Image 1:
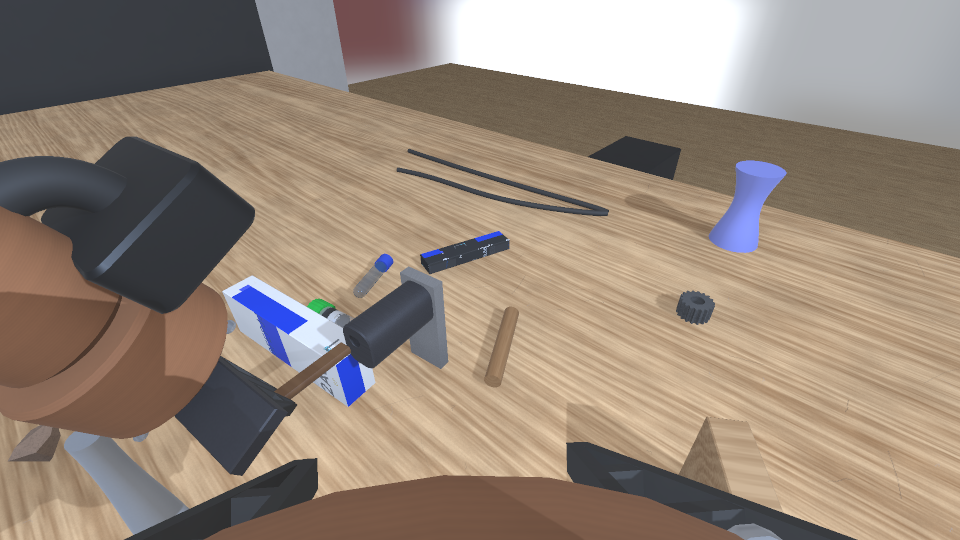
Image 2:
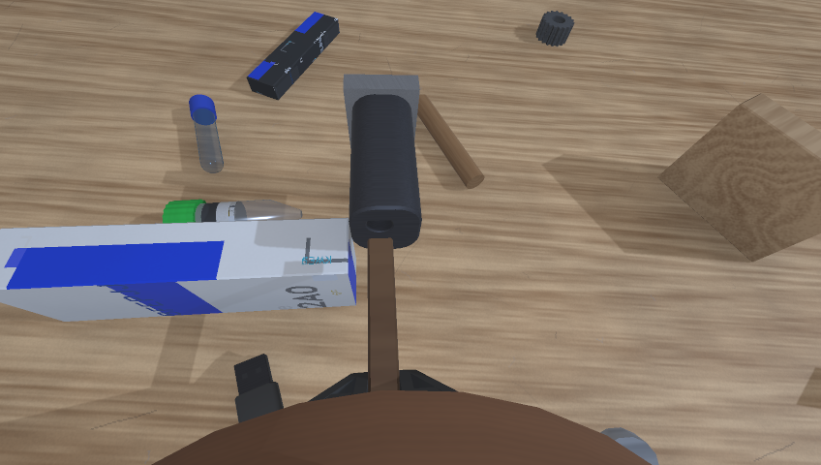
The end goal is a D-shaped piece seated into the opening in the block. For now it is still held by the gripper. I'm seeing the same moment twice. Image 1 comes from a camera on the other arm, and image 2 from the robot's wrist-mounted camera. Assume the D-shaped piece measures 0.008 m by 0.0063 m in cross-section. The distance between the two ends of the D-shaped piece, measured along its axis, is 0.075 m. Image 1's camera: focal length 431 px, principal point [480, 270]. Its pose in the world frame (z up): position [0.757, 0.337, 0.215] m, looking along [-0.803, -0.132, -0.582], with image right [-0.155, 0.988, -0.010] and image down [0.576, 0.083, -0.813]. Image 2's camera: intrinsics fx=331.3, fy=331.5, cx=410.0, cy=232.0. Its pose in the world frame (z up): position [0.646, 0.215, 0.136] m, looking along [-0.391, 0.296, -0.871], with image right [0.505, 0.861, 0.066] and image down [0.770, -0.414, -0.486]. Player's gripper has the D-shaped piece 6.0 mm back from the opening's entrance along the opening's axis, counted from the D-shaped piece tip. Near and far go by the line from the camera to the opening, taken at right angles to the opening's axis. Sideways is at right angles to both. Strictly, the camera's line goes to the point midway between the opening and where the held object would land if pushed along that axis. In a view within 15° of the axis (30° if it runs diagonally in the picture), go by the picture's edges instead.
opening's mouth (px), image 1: [354, 341]
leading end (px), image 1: [345, 347]
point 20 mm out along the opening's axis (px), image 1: [325, 363]
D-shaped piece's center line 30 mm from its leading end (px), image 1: [299, 382]
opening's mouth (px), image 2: [379, 225]
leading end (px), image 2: [380, 241]
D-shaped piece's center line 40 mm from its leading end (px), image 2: [383, 380]
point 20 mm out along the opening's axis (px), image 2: [381, 284]
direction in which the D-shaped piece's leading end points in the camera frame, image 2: [-0.07, -0.87, 0.49]
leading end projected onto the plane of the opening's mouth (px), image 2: [379, 225]
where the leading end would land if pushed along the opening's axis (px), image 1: [354, 341]
